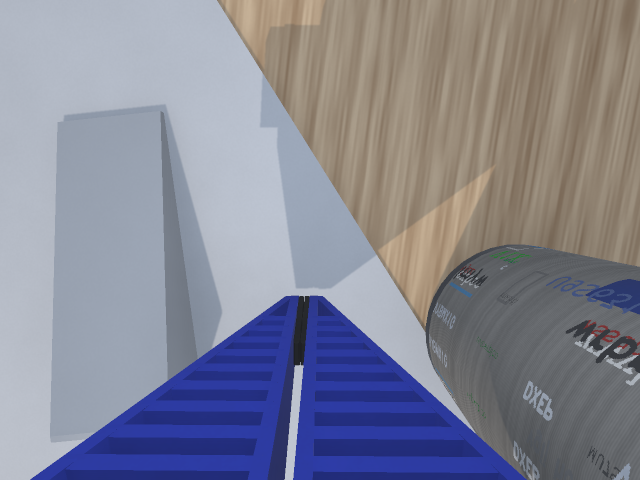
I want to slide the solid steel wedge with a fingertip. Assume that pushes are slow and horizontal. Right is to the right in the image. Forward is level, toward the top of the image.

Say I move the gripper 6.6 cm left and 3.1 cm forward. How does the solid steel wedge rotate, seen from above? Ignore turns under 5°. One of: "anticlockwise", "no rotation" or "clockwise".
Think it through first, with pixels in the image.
The push goes from (304, 305) to (111, 216).
In the image, it goes mostly left.
The center of mass is at (125, 302).
The push's line passes above the center of mass.
Pushing left, above the center of mass, turns it counterclockwise.
Answer: anticlockwise
